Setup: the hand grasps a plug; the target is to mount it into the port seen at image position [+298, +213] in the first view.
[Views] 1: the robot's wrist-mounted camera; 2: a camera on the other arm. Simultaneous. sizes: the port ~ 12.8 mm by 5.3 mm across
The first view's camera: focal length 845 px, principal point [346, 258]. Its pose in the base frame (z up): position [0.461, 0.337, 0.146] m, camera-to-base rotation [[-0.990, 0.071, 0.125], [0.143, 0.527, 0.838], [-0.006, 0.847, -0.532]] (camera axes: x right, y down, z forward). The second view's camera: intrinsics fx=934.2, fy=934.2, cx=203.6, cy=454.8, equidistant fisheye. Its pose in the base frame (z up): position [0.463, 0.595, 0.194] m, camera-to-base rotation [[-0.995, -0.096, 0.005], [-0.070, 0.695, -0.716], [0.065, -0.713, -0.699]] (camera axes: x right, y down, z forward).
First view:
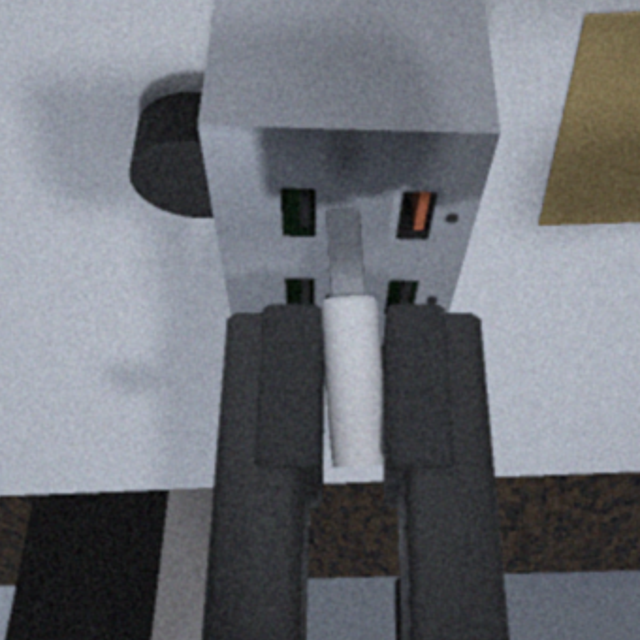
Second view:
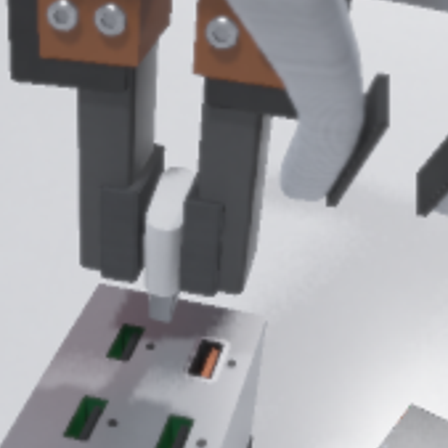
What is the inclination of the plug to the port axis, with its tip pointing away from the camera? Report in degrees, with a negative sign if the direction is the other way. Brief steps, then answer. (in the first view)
If it were straight, the plug would be seen about 55° from end-on
It's seen about 75° from end-on
Its tail end leans 75 - 55 = 20° away from the camera, so its tip points toward the camera
Answer: -20

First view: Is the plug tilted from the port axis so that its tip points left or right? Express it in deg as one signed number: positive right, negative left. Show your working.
Tip at [342, 220]
30 mm back along its center line: [357, 443]
If it were straight, that would be at [340, 428]
The difference has a component of 21.1 px right
At about 8.07 px/mm, that's 21.1 / 8.07 = 2.6 mm
Its tail end leans asin(2.6 / 30) = 5° that way, so its tip points left
Answer: -5

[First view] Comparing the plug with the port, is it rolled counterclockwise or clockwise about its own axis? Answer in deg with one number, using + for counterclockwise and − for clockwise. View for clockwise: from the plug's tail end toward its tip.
+2

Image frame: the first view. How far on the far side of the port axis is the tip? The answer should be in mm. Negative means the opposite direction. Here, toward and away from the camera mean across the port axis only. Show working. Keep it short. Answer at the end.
The first view: tip at [342, 220], port at [298, 213]
The second view: tip at [167, 298], port at [125, 342]
Let g be the gap along the axis, d the offset away from the first view's camera, and s the offset to the right in the first view
s ≈ 6.3 mm
In the first view it looks 0.7 mm out along the axis: 0.82 g + 0.57 d - 0.02 s = 0.7
In the second view it looks 9.4 mm out along the axis: 0.79 g - 0.58 d - 0.19 s = 9.4
Solving: g = 7.0 mm, d = -8.7 mm
Answer: -8.7
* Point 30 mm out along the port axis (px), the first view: [290, 400]
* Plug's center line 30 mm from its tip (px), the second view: [171, 206]
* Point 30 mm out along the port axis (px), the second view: [128, 219]
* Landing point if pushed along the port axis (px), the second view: [165, 325]
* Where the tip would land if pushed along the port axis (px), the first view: [342, 179]

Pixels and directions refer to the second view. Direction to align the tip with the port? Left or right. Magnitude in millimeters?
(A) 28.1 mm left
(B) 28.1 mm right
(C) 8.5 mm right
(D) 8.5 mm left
D

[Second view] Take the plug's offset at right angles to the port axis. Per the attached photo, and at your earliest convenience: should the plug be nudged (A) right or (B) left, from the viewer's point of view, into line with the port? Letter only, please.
B
